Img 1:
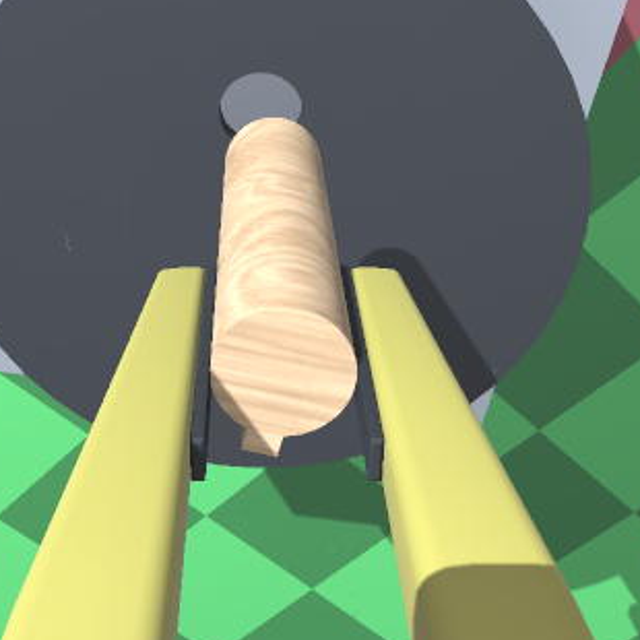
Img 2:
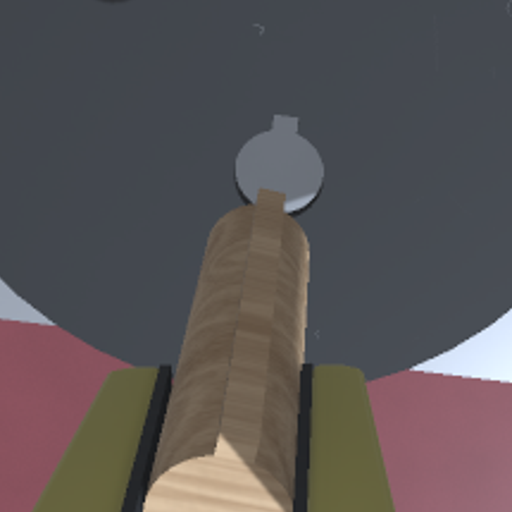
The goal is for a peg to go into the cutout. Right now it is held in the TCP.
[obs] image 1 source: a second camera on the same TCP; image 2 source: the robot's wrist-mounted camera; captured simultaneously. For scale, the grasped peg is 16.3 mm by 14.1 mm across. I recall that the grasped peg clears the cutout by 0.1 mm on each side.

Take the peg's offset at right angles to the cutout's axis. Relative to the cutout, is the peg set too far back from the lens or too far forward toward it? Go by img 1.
Too far forward toward the lens, 4.2 mm.
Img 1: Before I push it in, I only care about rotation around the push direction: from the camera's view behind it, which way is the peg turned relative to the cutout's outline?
Clockwise
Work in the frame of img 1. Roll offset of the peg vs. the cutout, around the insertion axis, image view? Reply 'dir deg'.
cw 5.8
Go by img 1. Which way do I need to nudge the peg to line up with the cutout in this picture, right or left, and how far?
Left, 2.1 mm
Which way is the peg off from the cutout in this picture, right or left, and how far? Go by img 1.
Right, 2.1 mm
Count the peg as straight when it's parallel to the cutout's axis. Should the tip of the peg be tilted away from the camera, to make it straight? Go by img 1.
No
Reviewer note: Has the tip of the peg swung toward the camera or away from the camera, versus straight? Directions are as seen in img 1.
The tip has swung 7.0° away from the camera.
